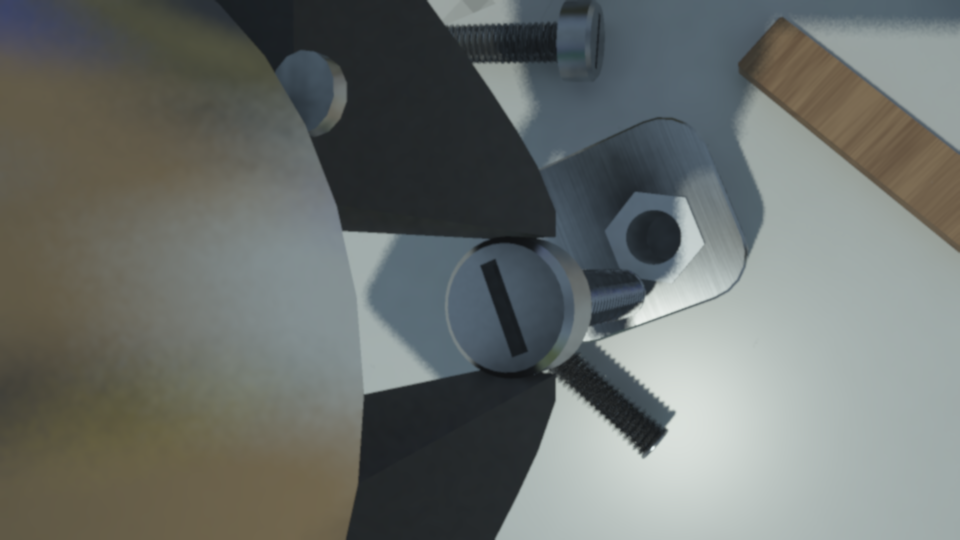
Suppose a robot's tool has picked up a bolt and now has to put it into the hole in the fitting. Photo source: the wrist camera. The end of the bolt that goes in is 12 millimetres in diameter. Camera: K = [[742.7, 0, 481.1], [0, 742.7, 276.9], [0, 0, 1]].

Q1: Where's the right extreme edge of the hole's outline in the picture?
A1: (681, 237)
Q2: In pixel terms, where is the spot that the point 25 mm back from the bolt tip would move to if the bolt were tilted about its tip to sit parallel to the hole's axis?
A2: (601, 302)
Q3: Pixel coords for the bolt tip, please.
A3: (621, 293)
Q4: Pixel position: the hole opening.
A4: (653, 237)
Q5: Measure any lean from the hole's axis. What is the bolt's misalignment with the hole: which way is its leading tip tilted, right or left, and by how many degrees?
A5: Right, 7.2 degrees
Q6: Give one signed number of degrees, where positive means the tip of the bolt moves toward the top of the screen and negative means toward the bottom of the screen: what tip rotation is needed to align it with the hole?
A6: 2.1
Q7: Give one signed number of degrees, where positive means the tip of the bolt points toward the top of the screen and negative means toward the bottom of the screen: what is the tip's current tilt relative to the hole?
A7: -2.1
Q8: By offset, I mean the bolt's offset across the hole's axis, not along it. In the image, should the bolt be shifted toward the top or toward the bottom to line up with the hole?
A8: Toward the top
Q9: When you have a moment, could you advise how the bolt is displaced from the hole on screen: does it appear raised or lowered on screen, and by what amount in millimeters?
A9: Lowered, 13.3 mm
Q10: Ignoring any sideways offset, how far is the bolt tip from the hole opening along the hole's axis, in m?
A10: Can't tell exactly when looking along the axis: probably 0.0010 to 0.0210 m. A look from the side would settle it.
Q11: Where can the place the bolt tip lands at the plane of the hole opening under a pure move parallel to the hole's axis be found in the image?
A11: (628, 290)
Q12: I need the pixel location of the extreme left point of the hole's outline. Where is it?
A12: (625, 237)
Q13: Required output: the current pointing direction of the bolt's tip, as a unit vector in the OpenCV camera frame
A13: [0.46, -0.01, 0.89]
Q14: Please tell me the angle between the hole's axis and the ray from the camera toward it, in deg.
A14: 7.0 deg
